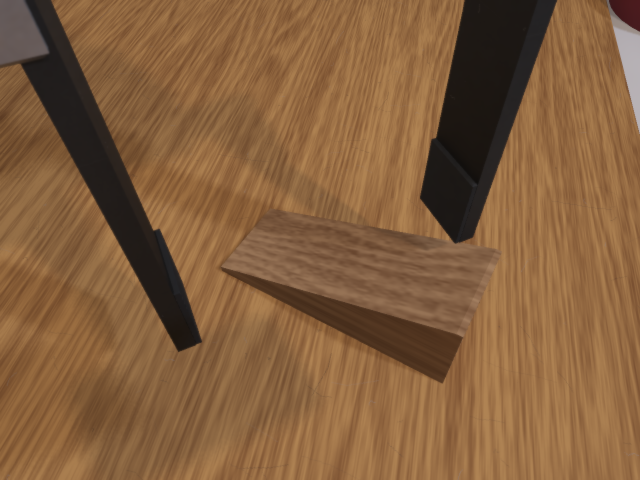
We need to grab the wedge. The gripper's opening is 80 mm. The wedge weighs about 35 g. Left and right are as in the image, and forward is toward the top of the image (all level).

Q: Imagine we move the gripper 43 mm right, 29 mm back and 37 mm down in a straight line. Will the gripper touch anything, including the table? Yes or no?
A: Yes
